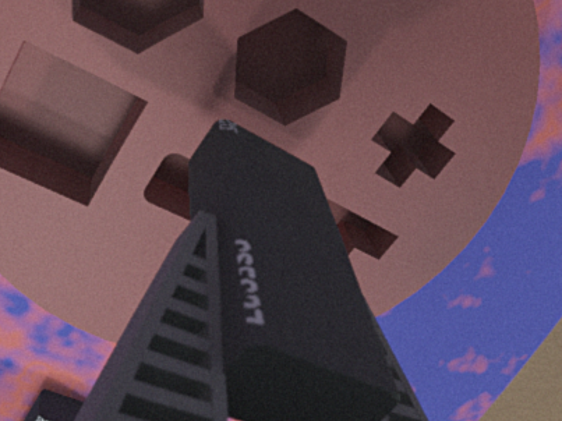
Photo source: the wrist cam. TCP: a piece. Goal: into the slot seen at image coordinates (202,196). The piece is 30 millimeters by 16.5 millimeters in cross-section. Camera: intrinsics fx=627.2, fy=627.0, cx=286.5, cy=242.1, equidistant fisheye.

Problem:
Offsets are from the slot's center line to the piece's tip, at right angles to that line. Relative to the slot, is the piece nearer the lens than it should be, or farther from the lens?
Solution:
Nearer
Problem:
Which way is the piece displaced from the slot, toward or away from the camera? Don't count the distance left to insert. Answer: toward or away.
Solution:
toward
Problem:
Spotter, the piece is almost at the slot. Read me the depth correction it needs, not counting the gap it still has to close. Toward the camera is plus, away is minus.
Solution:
-14.5 mm
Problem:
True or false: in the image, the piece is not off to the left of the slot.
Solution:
True
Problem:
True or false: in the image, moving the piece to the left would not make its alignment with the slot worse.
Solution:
True
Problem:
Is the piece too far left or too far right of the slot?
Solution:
right
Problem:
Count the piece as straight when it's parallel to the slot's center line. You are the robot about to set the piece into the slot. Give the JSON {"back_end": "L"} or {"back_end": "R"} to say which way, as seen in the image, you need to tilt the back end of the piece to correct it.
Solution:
{"back_end": "R"}
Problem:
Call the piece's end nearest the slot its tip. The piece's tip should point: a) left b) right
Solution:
a
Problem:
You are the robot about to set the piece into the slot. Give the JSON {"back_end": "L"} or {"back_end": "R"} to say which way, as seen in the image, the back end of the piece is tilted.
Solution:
{"back_end": "L"}
